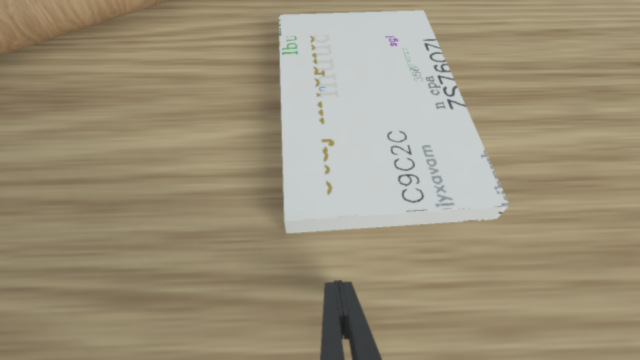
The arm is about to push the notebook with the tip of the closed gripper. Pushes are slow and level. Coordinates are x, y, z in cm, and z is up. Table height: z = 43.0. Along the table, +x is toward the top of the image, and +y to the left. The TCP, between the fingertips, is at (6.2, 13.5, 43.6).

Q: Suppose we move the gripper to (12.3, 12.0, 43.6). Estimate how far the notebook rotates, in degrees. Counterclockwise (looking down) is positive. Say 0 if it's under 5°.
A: 0

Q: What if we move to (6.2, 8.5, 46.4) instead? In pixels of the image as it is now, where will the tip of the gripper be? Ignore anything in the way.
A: (511, 264)
